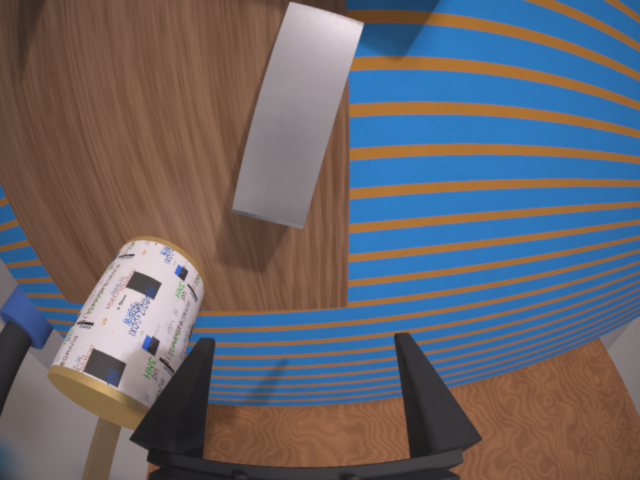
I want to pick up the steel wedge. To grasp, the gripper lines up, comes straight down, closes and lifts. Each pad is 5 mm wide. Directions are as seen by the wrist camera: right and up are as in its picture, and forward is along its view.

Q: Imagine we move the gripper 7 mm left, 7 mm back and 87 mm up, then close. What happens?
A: The fingers miss it, and close on air.

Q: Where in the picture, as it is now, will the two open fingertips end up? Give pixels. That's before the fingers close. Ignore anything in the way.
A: (194, 150) and (382, 138)
